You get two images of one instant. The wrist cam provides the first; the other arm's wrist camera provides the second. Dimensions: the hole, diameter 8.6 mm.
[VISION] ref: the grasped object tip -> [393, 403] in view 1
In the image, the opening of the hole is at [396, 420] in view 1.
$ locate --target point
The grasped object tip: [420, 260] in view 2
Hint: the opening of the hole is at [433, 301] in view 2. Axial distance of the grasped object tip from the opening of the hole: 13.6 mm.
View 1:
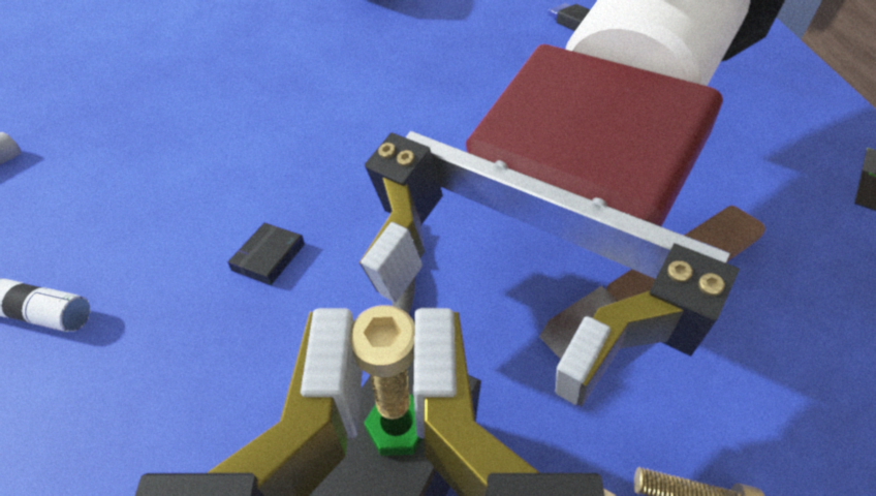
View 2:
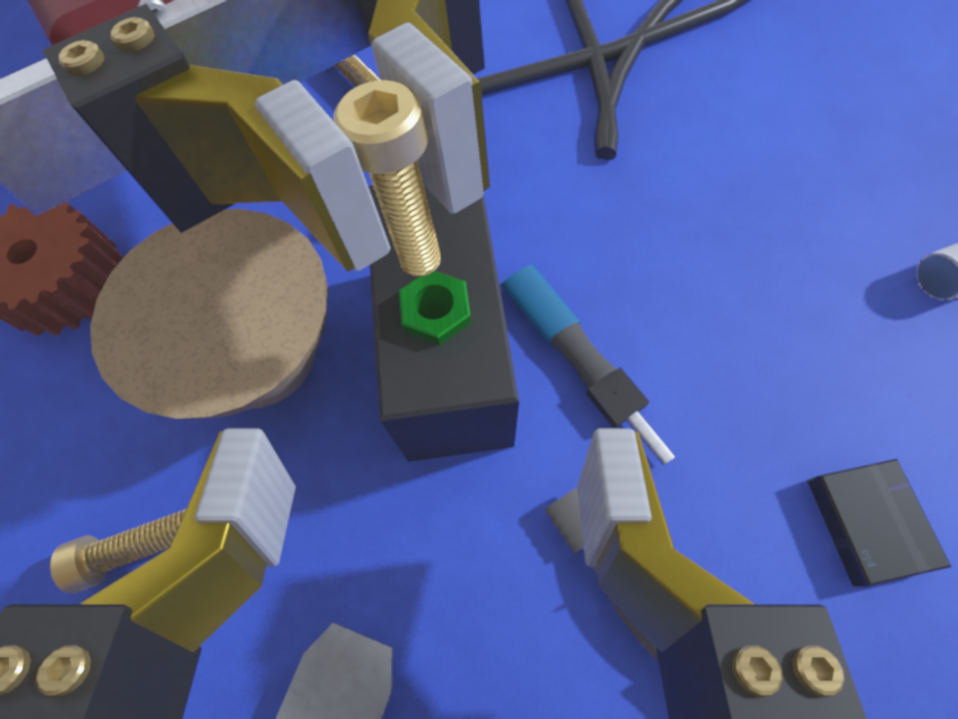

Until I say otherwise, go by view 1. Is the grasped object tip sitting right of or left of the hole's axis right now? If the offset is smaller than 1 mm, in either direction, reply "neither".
neither

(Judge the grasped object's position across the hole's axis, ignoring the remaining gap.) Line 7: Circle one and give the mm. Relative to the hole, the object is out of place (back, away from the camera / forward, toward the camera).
Forward, toward the camera, 2 mm

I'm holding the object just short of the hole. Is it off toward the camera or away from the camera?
It's off toward the camera.

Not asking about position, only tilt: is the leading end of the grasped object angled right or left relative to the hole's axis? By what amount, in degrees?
right, 1 deg

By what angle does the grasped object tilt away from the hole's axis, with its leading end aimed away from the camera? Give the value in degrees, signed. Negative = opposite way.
5
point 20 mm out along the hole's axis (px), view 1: [392, 382]
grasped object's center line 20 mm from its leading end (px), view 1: [387, 366]
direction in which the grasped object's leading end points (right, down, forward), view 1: [0.00, 0.62, 0.79]
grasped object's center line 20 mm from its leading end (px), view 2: [398, 185]
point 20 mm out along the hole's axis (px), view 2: [422, 248]
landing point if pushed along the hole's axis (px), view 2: [428, 295]
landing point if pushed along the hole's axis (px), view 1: [396, 427]

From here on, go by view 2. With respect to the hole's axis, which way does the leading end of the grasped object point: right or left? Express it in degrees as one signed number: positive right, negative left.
2
